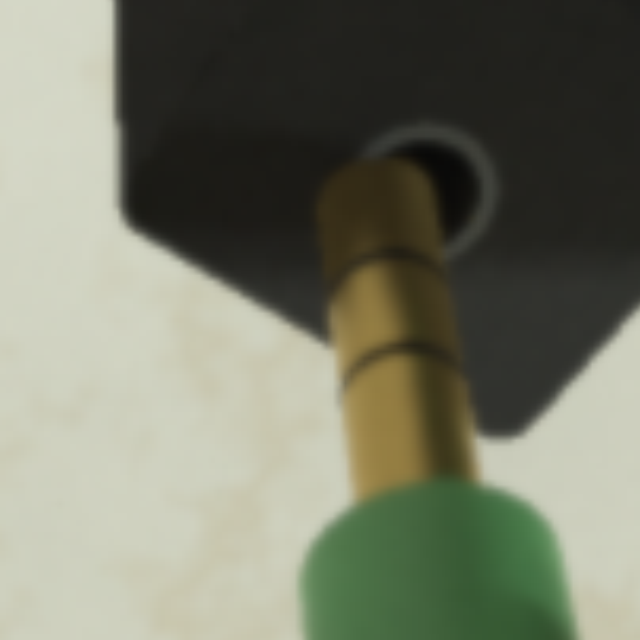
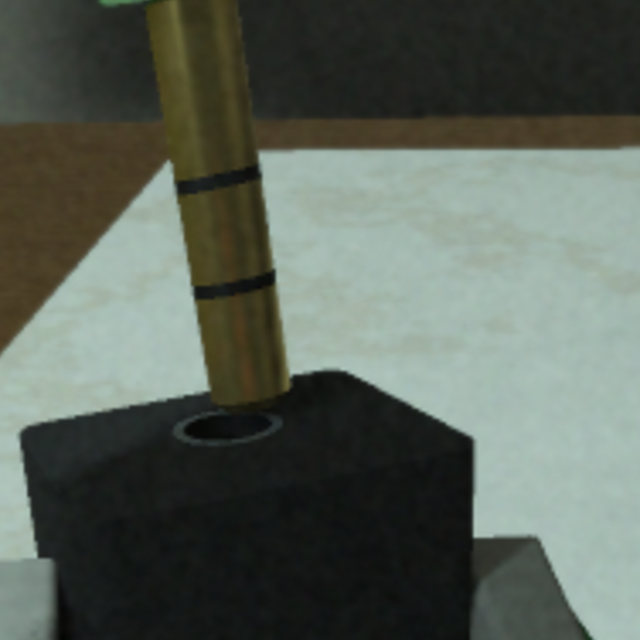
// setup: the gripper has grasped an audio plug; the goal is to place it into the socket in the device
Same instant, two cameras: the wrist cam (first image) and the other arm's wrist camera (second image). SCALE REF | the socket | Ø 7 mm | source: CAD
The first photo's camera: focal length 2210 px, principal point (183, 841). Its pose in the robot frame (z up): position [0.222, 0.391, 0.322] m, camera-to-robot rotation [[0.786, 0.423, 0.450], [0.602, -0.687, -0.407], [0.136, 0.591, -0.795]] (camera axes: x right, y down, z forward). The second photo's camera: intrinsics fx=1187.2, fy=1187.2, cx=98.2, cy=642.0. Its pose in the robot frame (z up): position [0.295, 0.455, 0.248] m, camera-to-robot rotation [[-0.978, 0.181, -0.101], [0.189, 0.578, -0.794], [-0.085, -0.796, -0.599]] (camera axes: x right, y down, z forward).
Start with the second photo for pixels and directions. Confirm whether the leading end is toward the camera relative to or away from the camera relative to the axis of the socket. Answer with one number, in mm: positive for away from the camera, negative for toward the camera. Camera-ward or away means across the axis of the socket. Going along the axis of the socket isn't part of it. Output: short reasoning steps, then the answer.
The second photo: leading end at (252, 405), socket at (227, 426)
The first photo: leading end at (373, 197), socket at (419, 197)
Let g be the gap along the axis, d the offset away from the second photo's camera, and s the offset to the right in the second photo
s ≈ 2.1 mm
In the second photo it looks 1.5 mm out along the axis: 0.95 g + 0.3 d = 1.5
In the first photo it looks -2.4 mm across the axis (right is positive): -0.93 d - 0.36 s = -2.4
Solving: g = 1.0 mm, d = 1.8 mm
Final answer: 1.8
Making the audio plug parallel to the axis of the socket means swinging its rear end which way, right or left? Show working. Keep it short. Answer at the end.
Leading end at (252, 405)
20 mm back along its center line: (211, 135)
If it were straight, that would be at (236, 132)
The difference has a component of 25.9 px left
At about 14.01 px/mm, that's 25.9 / 14.01 = 1.8 mm
Its rear end leans asin(1.8 / 20) = 5° that way, so its leading end points right
Final answer: right
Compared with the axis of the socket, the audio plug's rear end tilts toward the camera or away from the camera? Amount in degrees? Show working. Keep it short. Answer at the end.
If it were straight, the audio plug would be seen about 73° from end-on
It's seen about 77° from end-on
Its rear end leans 77 - 73 = 4° away from the camera, so its leading end points toward the camera
Final answer: away, 4°
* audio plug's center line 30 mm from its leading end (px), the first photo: (430, 579)
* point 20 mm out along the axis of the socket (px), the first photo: (463, 396)
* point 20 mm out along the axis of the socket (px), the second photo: (208, 154)
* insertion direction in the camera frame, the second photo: [0.12, 0.88, 0.46]
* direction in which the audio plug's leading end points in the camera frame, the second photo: [0.20, 0.90, 0.38]
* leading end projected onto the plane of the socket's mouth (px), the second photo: (253, 417)
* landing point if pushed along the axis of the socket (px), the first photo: (371, 187)
